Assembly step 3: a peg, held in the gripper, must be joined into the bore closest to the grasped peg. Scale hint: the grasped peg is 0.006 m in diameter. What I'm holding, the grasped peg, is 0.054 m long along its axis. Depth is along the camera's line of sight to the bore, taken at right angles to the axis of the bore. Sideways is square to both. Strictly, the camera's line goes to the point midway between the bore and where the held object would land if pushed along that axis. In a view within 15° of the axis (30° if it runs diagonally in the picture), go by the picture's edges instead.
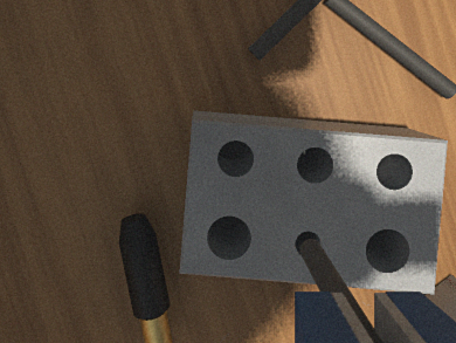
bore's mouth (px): [308, 244]
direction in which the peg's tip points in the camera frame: [-0.02, -0.05, 1.00]
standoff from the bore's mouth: 13 mm
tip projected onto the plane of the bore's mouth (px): [300, 231]
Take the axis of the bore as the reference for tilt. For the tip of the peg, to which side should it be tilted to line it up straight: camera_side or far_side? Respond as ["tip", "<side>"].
["tip", "far_side"]
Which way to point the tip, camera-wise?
Away from the camera.
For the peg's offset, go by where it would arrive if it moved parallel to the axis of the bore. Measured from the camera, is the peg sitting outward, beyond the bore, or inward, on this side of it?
Inward
